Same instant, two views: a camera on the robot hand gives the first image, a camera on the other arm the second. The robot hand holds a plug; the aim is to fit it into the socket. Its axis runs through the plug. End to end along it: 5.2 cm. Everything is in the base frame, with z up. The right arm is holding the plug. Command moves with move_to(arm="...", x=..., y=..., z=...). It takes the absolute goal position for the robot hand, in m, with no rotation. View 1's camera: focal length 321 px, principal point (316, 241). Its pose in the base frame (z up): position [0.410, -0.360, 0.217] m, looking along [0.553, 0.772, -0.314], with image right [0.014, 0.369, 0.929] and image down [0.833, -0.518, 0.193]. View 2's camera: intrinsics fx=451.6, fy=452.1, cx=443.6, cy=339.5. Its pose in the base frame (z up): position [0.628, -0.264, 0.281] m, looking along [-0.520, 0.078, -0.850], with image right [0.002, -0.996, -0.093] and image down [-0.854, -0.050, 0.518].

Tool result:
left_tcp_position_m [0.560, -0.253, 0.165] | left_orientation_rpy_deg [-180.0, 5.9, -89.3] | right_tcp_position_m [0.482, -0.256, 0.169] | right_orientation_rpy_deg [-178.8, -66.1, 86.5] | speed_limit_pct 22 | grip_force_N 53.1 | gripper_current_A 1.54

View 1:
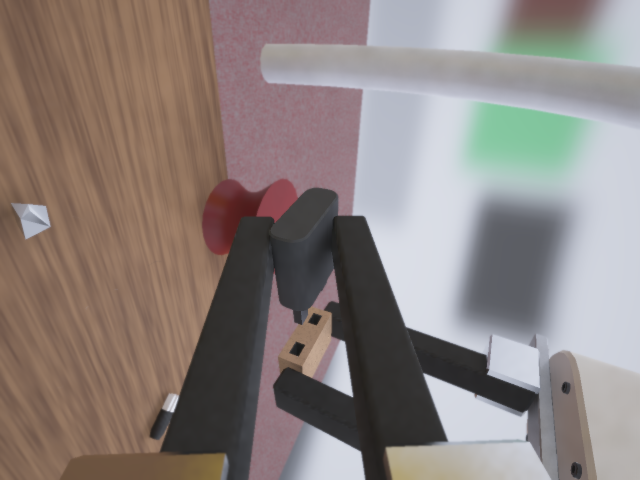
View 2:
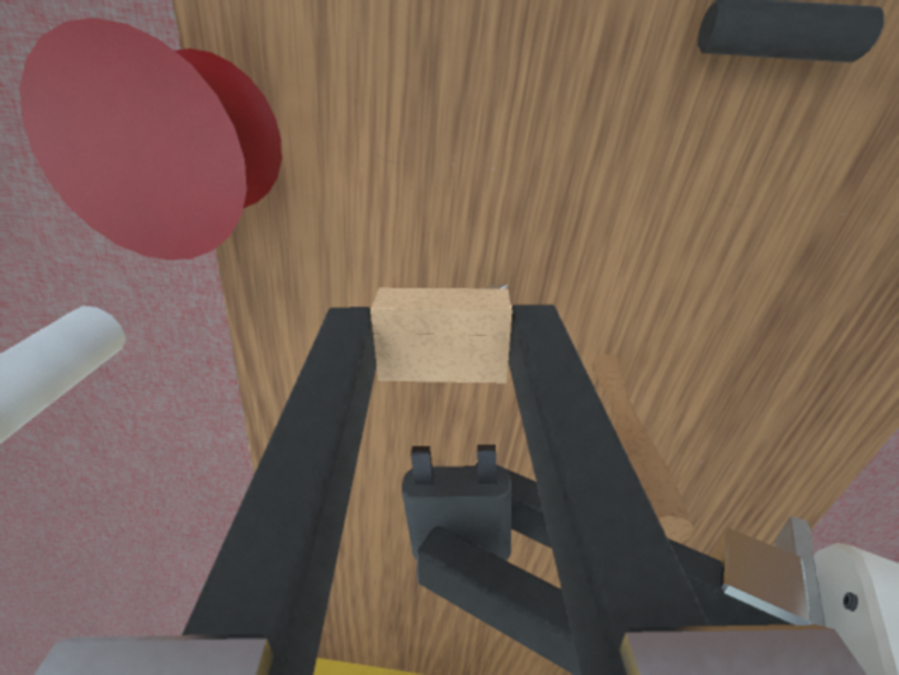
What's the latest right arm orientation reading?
[-178.8, -66.1, 86.5]
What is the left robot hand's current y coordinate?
-0.253 m
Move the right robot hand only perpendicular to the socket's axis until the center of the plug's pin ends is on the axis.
move_to(arm="right", x=0.482, y=-0.252, z=0.164)
